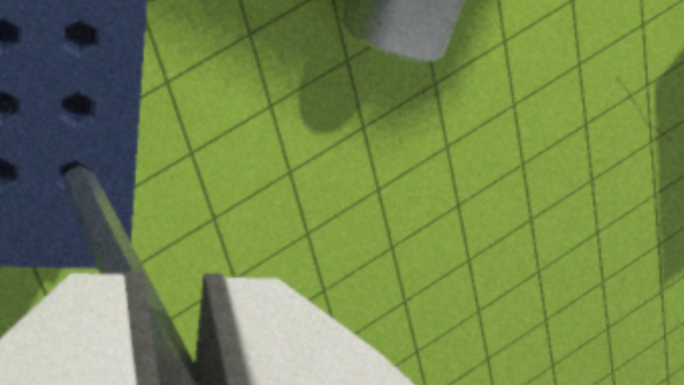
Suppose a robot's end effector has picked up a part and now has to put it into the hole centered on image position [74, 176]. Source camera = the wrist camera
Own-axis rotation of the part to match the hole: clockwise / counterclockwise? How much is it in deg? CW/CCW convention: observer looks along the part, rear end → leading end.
0.0 degrees

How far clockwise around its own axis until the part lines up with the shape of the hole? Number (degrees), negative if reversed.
0.0

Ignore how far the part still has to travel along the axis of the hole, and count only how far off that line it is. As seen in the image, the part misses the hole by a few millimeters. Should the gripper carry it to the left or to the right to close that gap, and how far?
To the left, 1 mm

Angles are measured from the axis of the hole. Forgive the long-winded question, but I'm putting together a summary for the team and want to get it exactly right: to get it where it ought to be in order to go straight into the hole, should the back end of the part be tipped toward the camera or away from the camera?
Away

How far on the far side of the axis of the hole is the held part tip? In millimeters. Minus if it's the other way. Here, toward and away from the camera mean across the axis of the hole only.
-11

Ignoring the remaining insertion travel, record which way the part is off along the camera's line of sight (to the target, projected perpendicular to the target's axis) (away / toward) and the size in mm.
Toward, 11 mm
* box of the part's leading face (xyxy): [64, 165, 93, 196]
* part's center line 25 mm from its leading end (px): (116, 258)
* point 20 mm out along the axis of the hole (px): (80, 272)
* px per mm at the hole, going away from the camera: 5.9
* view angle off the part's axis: 20.1 degrees
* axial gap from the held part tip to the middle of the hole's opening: 16 mm
